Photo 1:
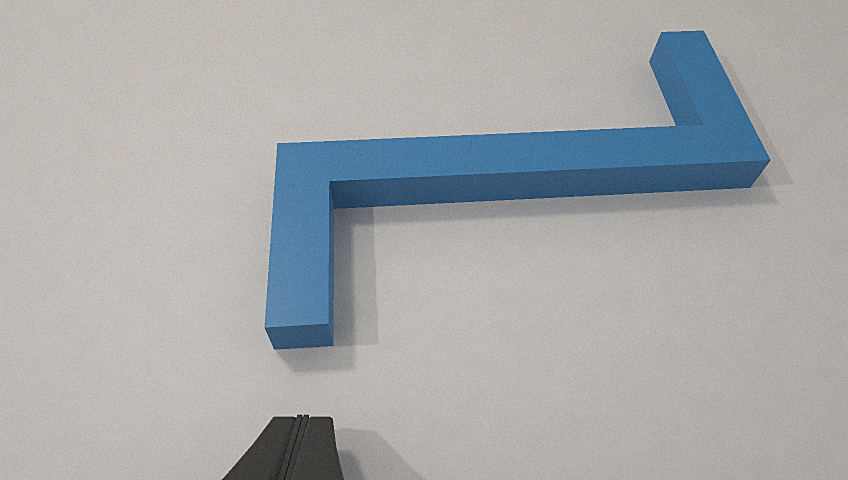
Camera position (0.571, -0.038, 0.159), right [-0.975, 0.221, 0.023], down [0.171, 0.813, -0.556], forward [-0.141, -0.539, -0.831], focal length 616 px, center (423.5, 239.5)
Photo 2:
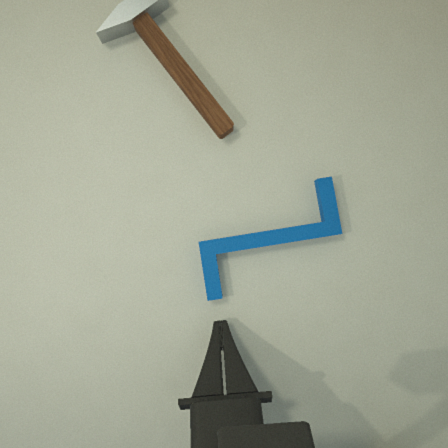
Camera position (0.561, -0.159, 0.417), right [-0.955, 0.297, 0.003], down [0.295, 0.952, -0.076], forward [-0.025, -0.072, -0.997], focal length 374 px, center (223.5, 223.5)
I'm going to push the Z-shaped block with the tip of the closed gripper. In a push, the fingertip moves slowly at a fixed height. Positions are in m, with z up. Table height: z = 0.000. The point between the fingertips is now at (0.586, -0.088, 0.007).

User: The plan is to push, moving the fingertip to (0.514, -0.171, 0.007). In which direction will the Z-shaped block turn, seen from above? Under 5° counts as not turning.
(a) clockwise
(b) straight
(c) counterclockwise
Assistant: a

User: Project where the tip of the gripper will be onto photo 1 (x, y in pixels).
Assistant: (492, 139)

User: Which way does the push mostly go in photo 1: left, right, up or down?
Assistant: up

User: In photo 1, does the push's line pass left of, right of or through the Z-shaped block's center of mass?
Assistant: Left of it
